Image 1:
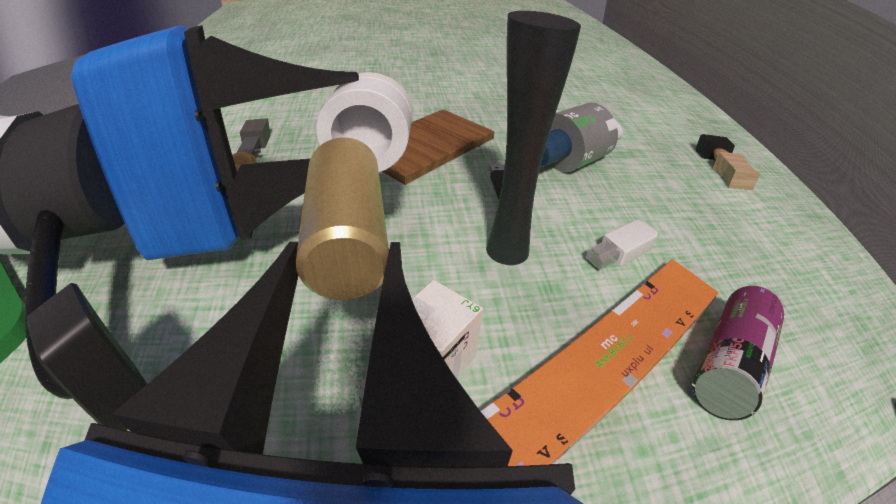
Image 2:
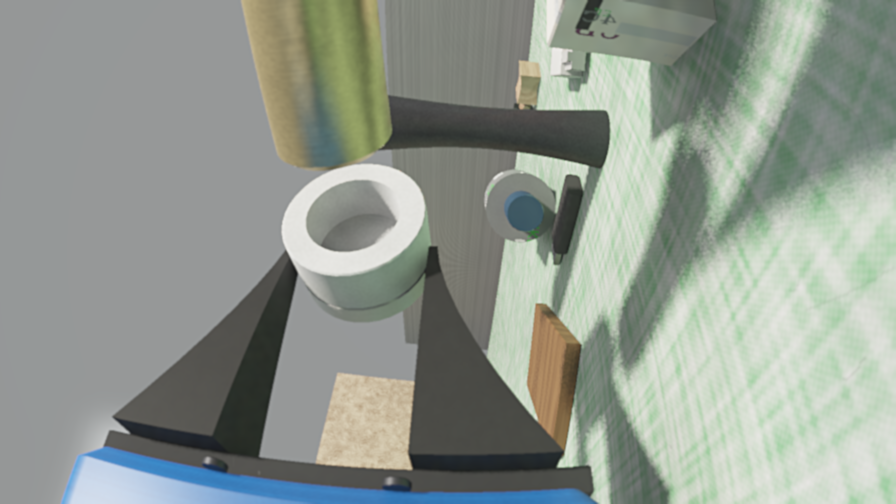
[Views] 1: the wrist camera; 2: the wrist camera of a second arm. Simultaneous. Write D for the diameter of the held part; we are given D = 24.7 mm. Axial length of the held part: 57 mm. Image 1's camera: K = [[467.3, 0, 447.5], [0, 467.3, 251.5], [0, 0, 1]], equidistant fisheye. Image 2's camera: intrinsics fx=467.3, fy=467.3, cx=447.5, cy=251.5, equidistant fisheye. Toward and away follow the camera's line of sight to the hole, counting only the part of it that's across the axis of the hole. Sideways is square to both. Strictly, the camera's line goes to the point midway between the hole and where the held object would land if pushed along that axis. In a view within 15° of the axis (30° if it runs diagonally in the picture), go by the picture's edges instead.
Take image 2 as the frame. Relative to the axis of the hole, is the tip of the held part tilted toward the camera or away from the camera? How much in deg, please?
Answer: toward, 10°
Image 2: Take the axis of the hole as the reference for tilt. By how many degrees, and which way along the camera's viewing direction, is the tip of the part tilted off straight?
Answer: 10° toward the camera
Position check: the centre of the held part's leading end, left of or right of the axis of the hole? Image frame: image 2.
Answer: right
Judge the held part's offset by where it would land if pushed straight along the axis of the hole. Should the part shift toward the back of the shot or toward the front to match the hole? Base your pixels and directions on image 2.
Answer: Toward the back
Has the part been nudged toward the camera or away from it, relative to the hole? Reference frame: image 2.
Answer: Toward it
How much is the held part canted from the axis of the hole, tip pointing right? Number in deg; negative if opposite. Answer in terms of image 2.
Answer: -4
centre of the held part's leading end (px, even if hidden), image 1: x=343, y=166
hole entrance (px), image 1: x=361, y=133
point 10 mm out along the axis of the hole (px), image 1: x=357, y=144
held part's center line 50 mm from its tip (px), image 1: x=343, y=252
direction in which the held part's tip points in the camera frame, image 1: [-0.18, -0.61, 0.77]
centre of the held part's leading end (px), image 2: x=335, y=145
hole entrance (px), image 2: x=352, y=213
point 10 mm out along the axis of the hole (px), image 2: x=343, y=185
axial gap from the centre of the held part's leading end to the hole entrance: 24.6 mm
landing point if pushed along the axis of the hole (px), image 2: x=357, y=221
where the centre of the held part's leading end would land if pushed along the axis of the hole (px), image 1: x=355, y=138
